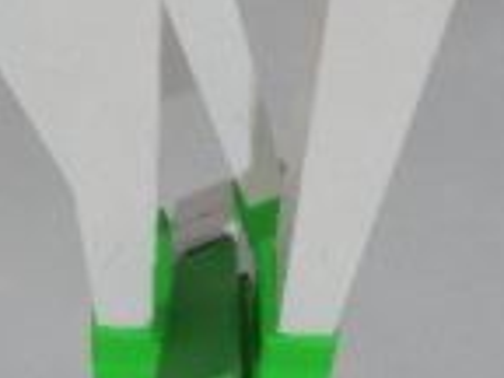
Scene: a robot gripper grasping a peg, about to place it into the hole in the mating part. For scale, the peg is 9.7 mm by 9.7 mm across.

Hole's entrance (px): (214, 271)

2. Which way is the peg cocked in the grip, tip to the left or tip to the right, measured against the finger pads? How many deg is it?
Right, 2°
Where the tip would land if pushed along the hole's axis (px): (214, 271)
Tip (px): (213, 276)

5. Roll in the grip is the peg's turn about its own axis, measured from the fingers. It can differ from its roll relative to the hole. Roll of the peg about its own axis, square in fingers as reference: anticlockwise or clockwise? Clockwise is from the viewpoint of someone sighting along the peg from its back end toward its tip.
Anticlockwise

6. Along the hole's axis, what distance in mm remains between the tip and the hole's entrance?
Can't tell exactly from nearly end-on: roughly 0 to 11 mm. A side view would settle it.
